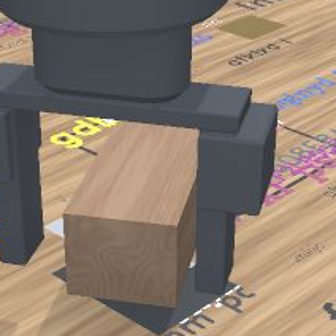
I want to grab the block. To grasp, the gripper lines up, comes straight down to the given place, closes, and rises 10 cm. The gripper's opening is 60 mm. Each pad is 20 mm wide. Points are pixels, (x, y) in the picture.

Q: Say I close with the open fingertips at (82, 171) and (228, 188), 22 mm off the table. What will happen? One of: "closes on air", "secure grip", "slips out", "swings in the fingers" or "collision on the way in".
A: secure grip
